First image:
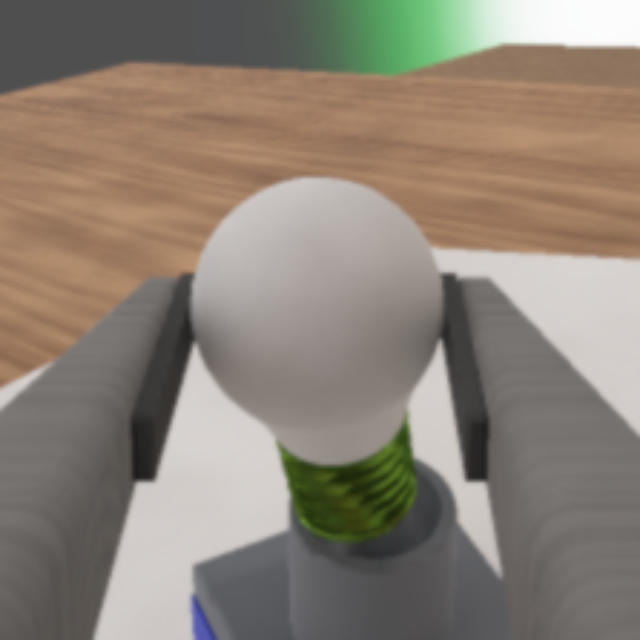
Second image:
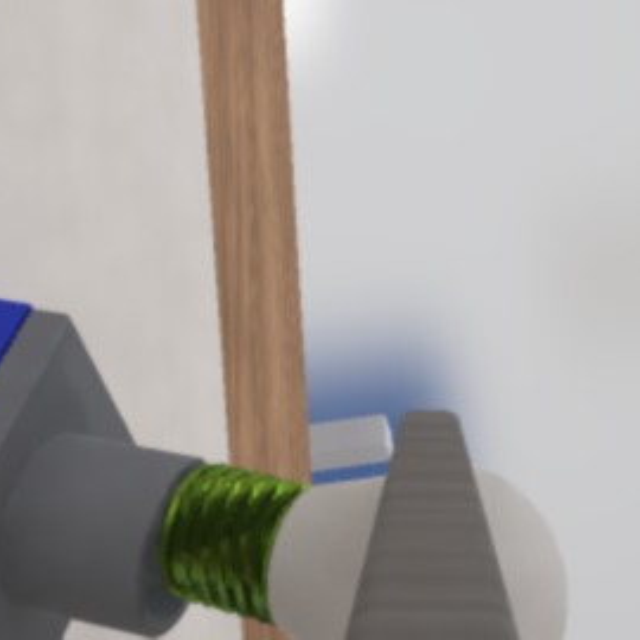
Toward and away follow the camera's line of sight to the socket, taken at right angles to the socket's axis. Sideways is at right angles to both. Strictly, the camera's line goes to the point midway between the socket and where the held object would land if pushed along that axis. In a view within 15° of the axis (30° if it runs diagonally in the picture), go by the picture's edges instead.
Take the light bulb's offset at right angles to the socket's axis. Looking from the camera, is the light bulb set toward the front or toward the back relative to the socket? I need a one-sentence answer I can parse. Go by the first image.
It is set toward the back.
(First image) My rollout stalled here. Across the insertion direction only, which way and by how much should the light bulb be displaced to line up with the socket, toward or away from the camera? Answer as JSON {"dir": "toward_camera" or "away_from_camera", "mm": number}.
{"dir": "toward_camera", "mm": 1.0}
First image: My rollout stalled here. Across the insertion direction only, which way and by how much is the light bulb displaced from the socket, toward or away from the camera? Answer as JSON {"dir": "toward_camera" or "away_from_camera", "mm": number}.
{"dir": "away_from_camera", "mm": 1.0}
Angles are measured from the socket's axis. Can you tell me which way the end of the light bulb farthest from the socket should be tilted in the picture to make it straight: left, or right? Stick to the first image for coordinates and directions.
Right
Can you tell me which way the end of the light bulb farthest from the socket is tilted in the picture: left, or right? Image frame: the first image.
Left
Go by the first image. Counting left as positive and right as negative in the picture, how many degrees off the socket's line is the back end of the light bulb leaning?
7°
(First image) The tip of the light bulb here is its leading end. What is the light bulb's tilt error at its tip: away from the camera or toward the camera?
The tip is off by 11° away from the camera.
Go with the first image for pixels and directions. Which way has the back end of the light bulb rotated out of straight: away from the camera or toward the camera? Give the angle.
Toward the camera, 11°
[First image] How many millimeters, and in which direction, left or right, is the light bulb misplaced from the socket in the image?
2.4 mm, left
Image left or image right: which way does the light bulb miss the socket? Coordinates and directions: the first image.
Image left
